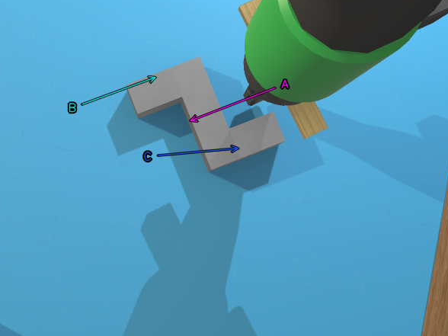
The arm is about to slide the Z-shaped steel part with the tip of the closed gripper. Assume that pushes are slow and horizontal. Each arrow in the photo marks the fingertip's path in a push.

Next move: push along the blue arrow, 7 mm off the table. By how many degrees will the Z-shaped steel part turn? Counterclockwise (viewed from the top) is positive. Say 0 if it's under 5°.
33
